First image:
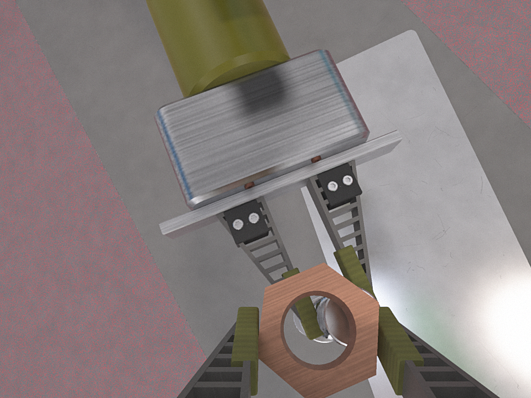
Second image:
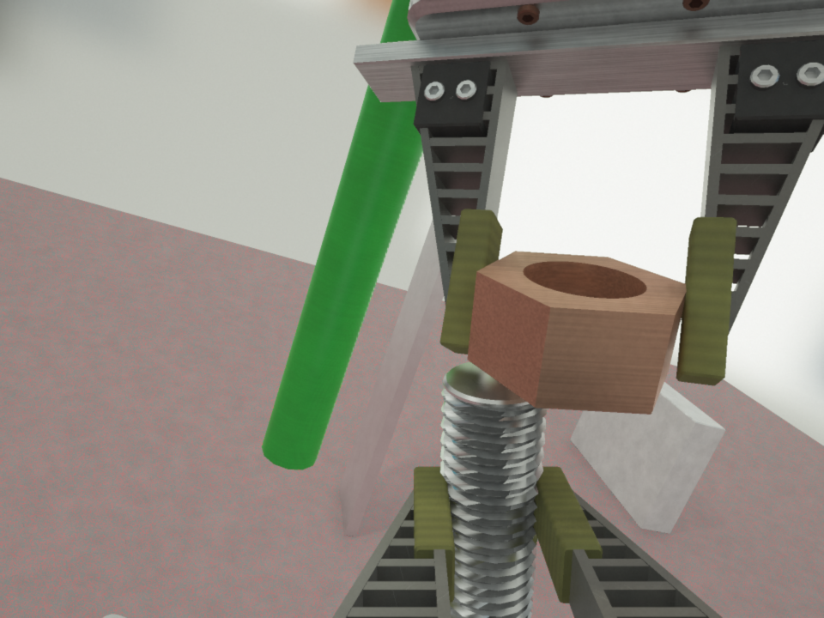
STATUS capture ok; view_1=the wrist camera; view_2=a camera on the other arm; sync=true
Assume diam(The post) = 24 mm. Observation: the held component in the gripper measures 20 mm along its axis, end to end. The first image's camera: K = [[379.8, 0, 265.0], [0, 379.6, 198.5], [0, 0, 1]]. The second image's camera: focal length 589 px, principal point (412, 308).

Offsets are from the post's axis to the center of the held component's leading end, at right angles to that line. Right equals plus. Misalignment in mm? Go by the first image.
-15 mm
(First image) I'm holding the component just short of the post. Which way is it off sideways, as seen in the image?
Left.
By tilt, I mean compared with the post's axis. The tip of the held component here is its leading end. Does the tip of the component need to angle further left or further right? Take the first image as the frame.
Further left
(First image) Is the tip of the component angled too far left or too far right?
Too far right
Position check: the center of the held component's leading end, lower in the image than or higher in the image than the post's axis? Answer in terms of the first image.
Lower
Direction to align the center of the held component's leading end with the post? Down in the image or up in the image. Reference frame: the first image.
Up
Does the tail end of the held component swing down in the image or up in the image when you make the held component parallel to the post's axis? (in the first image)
Down
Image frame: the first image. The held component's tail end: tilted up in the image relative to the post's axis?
Yes
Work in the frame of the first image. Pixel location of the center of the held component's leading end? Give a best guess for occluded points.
(316, 329)
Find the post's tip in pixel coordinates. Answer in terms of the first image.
(353, 316)
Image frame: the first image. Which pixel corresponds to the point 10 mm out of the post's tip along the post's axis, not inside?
(358, 316)
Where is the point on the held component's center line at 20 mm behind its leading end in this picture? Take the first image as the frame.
(317, 329)
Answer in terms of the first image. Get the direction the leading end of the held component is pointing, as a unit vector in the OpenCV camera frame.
[0.10, 0.32, 0.94]
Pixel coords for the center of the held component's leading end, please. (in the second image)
(567, 366)
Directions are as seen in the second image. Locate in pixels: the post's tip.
(494, 378)
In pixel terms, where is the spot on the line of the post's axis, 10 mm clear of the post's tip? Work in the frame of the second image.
(496, 336)
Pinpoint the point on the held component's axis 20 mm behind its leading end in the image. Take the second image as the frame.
(583, 280)
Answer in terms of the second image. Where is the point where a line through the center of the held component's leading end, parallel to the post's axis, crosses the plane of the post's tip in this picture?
(566, 381)
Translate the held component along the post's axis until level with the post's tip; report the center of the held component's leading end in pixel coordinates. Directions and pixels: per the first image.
(315, 328)
